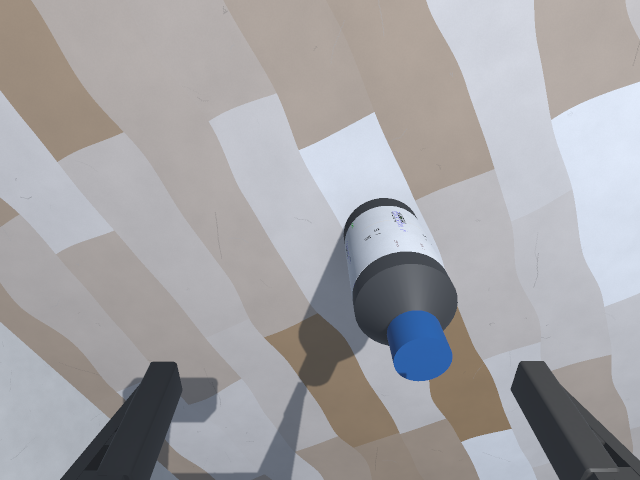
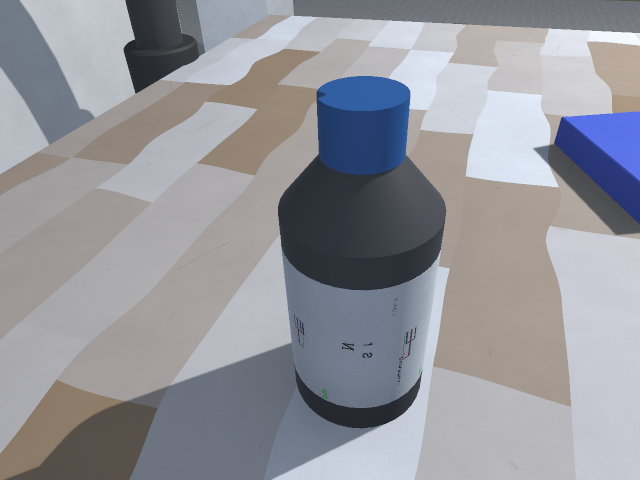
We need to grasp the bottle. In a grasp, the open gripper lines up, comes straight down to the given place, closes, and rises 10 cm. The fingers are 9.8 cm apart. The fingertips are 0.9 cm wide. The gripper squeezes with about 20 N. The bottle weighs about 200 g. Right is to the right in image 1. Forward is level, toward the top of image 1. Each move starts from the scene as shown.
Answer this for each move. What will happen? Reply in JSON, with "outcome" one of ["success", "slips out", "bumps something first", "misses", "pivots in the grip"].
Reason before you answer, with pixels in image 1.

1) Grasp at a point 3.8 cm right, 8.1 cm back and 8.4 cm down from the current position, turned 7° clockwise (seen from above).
Open fingertips: (313, 356) and (479, 372)
Their height above the table: 10.5 cm
Way in: clear.
Between the pads: nothing. They close 0.8 cm to the side of it.
Answer: {"outcome": "misses"}

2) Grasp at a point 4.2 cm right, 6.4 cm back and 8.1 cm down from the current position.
Open fingertips: (321, 345) and (498, 345)
Their height above the table: 10.8 cm
Way in: clear.
The fingers overlap it by 2.6 cm from their tips.
They meet a corner or a slope.
That's too steep for friction to hold.
Answer: {"outcome": "slips out"}

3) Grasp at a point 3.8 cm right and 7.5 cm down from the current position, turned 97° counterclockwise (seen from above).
Open fingertips: (417, 144) and (418, 331)
Their height above the table: 11.4 cm
Way in: a finger hits the bottle at (438, 368).
Answer: {"outcome": "bumps something first"}

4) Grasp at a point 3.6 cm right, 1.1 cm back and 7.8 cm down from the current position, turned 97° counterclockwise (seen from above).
Open fingertips: (409, 169) and (412, 344)
Their height above the table: 11.2 cm
Way in: a finger hits the bottle at (432, 376).
Answer: {"outcome": "bumps something first"}

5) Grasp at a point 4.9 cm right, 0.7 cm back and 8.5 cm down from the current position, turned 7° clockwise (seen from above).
Open fingertips: (335, 240) and (528, 262)
Their height above the table: 10.4 cm
Way in: clear.
Between the pads: nothing. They close 1.8 cm to the side of it.
Answer: {"outcome": "misses"}
